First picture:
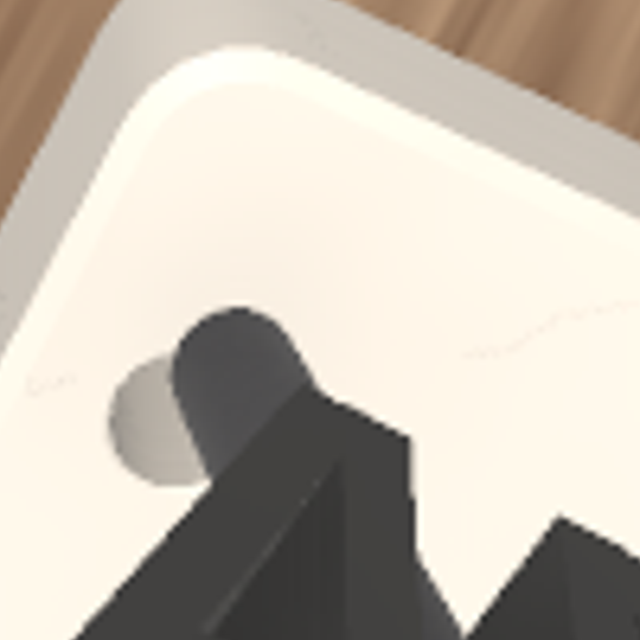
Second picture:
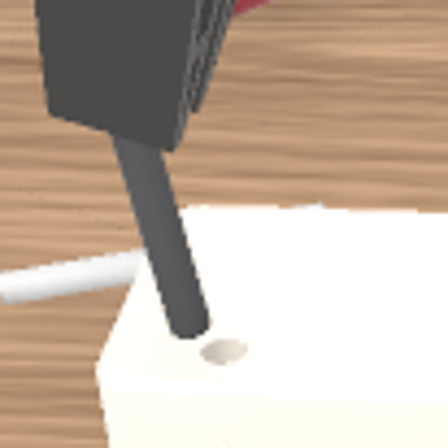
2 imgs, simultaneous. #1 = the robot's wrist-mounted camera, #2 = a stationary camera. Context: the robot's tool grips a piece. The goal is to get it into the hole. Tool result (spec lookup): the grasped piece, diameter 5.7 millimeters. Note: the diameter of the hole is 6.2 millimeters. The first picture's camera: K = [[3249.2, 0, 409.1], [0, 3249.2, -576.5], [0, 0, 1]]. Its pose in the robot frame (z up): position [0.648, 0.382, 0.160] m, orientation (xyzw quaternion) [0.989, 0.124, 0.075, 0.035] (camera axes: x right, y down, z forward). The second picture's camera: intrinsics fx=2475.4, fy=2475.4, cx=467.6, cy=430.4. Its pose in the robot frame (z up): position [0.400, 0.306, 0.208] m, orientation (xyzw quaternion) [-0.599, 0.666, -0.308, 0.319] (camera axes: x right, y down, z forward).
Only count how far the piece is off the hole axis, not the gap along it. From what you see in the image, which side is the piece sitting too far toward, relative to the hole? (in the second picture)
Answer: The left

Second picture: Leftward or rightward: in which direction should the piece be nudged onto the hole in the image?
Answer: Rightward
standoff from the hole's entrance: 2.9 mm
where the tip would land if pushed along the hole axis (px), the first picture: (227,344)
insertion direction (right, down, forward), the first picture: [-0.14, -0.09, 0.99]

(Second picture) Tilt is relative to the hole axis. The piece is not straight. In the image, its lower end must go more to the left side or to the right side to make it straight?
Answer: left
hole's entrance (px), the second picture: (224,350)
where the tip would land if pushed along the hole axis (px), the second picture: (194,347)
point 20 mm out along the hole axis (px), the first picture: (213,624)
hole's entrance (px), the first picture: (178,423)

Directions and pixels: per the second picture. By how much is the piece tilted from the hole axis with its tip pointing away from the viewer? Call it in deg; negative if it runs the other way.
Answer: -2

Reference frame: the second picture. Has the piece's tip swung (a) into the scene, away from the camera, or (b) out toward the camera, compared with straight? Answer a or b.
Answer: b

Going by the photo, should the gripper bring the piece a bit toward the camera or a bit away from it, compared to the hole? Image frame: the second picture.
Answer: A bit toward the camera, 1.6 mm.

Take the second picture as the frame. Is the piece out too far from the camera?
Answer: Yes
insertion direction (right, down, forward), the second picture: [0.06, 0.79, 0.61]
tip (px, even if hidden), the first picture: (233,369)
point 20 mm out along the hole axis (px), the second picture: (206,223)
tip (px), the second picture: (191,329)
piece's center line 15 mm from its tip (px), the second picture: (163,235)
